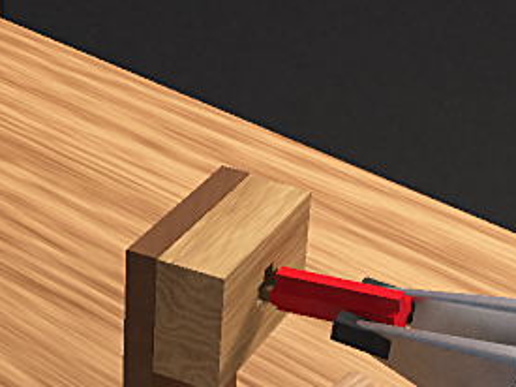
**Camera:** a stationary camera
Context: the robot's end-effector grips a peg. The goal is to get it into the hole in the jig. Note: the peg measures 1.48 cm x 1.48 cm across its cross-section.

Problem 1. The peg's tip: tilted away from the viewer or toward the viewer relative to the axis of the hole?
away

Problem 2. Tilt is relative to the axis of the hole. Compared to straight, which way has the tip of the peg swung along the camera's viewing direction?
Away from the camera

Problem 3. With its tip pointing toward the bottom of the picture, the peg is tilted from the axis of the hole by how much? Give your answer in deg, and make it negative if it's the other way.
4

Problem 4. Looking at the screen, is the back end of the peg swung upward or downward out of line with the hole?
upward

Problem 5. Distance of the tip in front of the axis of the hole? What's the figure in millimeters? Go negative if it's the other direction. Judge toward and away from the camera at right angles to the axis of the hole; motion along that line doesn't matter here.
-1.4

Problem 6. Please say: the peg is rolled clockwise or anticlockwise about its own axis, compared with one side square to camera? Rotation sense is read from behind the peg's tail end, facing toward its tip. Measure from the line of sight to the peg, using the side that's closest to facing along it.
anticlockwise

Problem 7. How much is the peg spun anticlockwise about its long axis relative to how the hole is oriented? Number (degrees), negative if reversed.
2

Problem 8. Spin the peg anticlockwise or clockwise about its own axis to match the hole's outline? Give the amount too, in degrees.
clockwise, 2°
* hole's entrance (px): (267, 286)
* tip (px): (279, 287)
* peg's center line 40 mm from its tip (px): (385, 311)
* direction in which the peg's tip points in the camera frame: [-0.85, -0.15, 0.51]
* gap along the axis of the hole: 4.0 mm
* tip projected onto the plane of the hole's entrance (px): (269, 284)
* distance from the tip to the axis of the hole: 1.5 mm
